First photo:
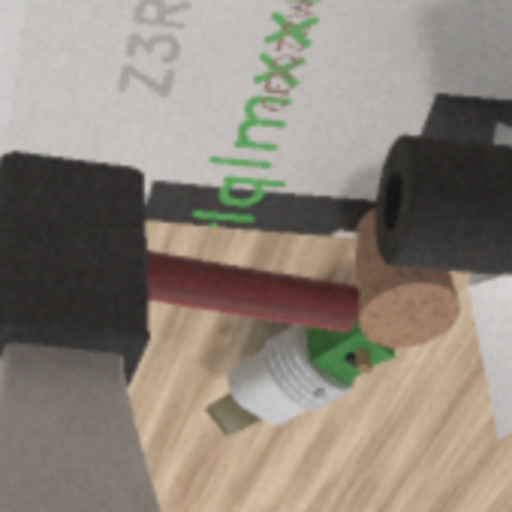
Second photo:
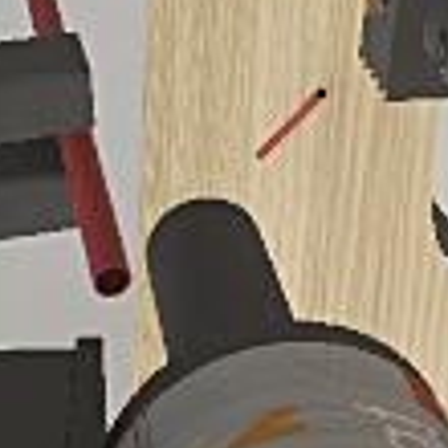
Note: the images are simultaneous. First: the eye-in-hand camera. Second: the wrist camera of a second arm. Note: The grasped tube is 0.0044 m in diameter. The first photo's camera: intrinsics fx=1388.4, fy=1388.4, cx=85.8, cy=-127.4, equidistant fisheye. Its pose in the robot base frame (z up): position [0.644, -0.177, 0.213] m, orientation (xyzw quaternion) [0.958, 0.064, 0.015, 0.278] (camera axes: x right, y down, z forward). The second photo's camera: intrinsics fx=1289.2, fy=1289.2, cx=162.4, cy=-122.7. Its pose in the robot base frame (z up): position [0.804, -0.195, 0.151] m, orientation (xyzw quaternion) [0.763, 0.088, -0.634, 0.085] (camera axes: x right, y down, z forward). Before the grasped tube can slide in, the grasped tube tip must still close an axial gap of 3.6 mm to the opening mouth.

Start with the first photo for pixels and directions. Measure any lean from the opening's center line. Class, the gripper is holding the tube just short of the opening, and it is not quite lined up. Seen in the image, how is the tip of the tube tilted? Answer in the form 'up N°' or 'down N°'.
down 3°
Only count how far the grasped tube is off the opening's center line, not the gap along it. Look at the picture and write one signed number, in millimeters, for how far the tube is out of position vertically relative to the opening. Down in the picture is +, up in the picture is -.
+11 mm
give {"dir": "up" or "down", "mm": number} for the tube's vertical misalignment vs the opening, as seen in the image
{"dir": "down", "mm": 11}
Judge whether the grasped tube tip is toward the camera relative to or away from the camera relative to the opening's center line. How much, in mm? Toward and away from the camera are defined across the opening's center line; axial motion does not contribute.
Toward, 2 mm
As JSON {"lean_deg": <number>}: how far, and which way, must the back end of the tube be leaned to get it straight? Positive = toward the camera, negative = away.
{"lean_deg": -11}
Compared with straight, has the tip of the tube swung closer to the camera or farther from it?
farther
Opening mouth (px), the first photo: (392, 199)
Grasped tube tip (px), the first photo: (349, 308)
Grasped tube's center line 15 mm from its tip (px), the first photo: (197, 283)
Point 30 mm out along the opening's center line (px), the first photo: (76, 162)
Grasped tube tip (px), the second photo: (112, 281)
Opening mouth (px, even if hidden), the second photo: (203, 249)
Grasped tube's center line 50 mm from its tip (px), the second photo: (52, 42)
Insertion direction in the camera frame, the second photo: [0.13, 0.24, -0.96]
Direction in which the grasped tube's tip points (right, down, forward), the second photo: [0.21, 0.41, -0.89]
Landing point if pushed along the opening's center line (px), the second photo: (115, 300)
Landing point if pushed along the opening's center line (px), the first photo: (386, 311)
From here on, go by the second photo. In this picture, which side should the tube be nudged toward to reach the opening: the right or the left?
It should be nudged toward the right.
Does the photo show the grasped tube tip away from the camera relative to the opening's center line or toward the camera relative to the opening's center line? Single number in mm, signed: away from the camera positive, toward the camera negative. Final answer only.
+3
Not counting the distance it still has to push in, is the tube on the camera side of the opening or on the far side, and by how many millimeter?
On the far side, 3 mm.
